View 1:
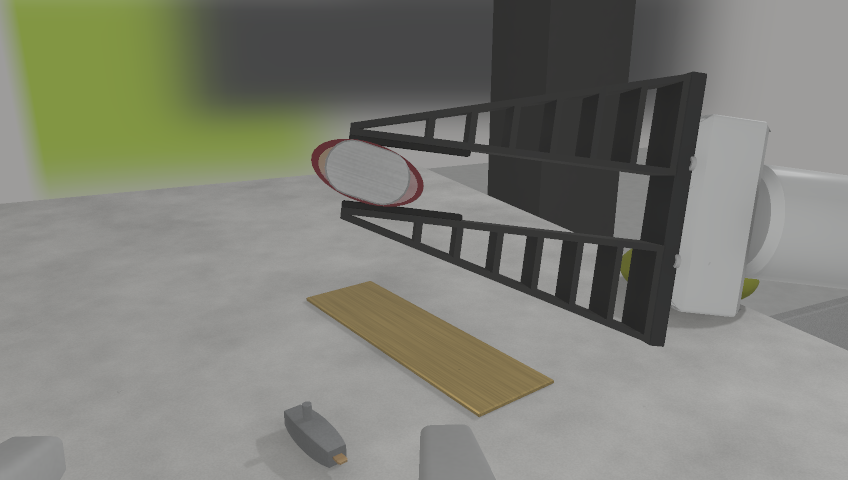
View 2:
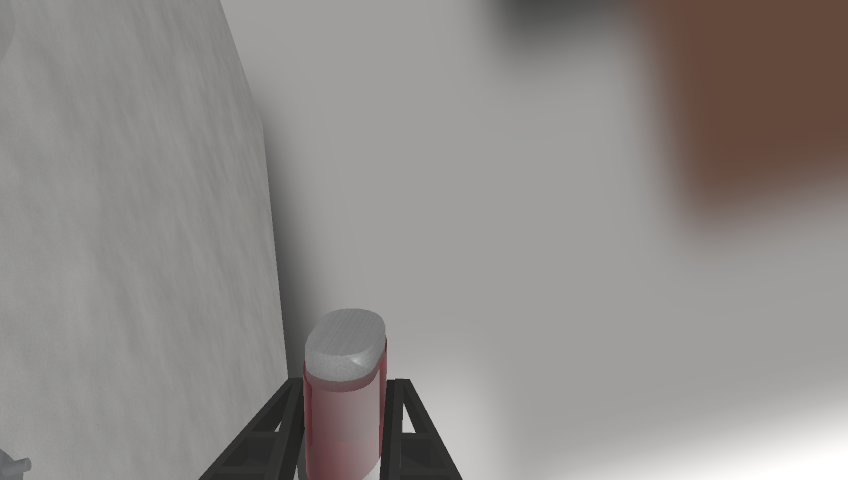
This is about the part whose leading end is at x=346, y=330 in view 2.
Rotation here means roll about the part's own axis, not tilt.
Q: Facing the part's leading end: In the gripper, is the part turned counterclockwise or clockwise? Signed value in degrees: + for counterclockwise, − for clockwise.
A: -11
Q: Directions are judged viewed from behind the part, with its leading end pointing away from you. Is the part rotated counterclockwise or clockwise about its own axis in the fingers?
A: counterclockwise
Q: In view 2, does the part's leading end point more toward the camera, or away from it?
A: toward
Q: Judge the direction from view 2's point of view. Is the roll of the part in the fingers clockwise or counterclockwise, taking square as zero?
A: clockwise
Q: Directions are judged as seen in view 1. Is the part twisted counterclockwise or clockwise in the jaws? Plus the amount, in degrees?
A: 11 deg clockwise
